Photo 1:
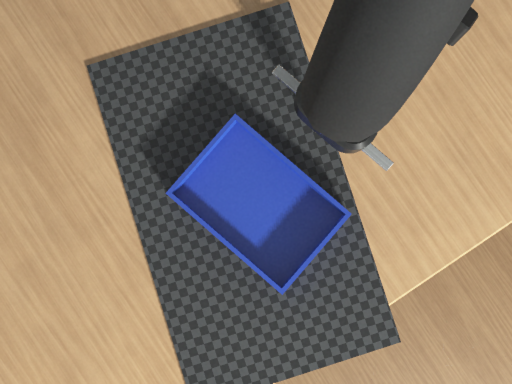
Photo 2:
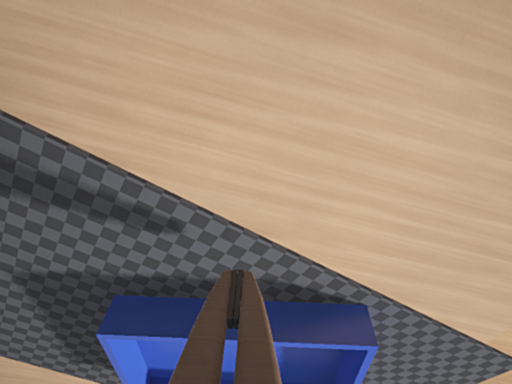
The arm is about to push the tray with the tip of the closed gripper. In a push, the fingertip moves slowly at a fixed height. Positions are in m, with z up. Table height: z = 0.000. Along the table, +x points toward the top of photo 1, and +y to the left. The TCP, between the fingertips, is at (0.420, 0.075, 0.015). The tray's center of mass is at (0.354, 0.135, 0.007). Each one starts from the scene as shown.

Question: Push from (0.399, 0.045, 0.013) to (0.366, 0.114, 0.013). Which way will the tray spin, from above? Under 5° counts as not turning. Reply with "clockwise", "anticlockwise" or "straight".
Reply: straight

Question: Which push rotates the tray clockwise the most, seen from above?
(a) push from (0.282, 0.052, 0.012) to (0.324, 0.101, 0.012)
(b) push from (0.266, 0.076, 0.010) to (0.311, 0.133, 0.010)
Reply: (b)

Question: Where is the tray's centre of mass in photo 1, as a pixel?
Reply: (258, 204)

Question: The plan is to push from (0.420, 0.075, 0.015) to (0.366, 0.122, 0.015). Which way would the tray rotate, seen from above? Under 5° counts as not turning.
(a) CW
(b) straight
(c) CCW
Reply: b

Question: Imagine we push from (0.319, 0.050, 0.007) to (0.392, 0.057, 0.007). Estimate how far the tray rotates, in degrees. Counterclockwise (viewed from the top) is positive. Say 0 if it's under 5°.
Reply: 29

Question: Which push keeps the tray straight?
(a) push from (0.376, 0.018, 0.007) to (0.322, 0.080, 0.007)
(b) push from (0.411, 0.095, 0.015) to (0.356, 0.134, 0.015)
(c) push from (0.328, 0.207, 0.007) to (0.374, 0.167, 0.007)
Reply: (b)

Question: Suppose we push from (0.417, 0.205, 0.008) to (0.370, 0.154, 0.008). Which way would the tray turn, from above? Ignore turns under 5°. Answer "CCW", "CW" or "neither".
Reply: neither

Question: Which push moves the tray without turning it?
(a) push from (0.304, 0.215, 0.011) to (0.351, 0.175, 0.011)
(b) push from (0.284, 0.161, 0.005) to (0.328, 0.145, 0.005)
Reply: (b)

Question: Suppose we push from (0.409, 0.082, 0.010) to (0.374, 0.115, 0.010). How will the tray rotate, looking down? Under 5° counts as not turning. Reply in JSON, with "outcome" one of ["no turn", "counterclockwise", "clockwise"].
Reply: {"outcome": "no turn"}

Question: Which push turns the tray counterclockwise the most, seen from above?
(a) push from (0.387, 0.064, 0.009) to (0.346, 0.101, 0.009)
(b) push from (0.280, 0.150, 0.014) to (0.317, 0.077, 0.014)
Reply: (b)
